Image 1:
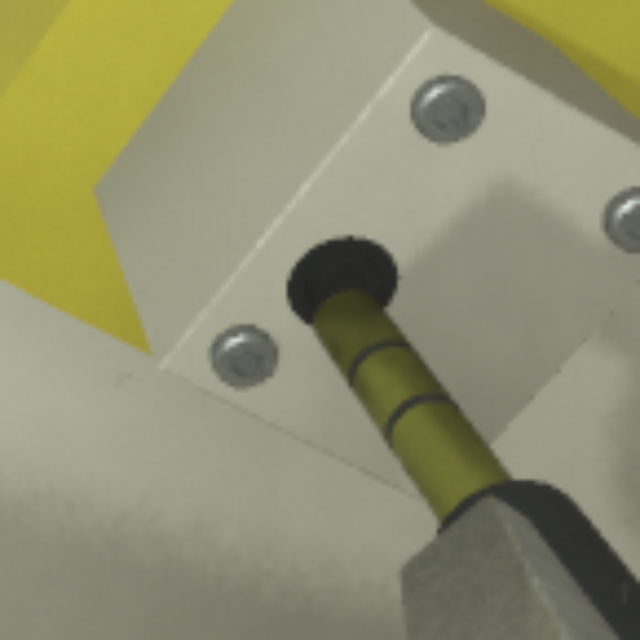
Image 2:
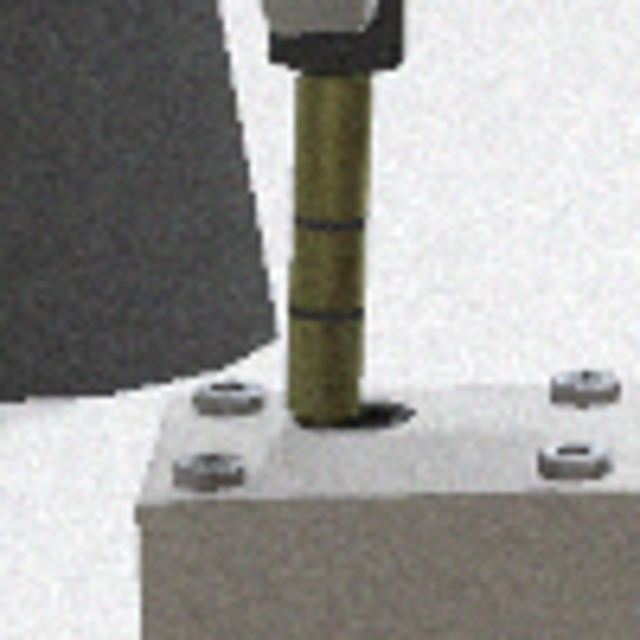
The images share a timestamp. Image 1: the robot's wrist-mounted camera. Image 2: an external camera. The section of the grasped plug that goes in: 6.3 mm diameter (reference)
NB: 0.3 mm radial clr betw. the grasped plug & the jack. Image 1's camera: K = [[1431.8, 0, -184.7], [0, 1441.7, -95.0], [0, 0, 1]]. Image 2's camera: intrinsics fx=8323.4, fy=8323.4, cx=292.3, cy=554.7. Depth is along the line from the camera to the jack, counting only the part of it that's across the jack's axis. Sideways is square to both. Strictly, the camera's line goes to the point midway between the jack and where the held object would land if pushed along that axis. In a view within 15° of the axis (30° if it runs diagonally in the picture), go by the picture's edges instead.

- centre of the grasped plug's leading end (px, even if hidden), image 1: (344, 315)
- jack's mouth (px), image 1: (342, 284)
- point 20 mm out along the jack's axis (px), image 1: (435, 439)
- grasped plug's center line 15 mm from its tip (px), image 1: (416, 416)
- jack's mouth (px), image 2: (353, 416)
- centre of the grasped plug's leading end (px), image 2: (322, 420)
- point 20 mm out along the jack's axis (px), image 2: (342, 179)
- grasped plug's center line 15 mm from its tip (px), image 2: (329, 241)
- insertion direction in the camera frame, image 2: [0.05, 0.96, 0.28]
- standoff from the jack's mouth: 0 mm
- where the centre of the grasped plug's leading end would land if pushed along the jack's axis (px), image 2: (322, 424)
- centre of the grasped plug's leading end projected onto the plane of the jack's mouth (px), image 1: (343, 312)

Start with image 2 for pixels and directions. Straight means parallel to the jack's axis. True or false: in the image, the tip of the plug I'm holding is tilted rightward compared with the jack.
False

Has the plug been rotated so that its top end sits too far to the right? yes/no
yes

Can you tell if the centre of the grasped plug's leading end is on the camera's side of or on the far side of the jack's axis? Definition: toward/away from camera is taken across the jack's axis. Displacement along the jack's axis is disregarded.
camera's side

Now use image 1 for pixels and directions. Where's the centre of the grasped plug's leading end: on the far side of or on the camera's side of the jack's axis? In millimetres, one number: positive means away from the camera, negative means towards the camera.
3

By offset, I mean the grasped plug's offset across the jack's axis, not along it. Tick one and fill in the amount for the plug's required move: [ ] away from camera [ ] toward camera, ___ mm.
Toward camera, 3 mm
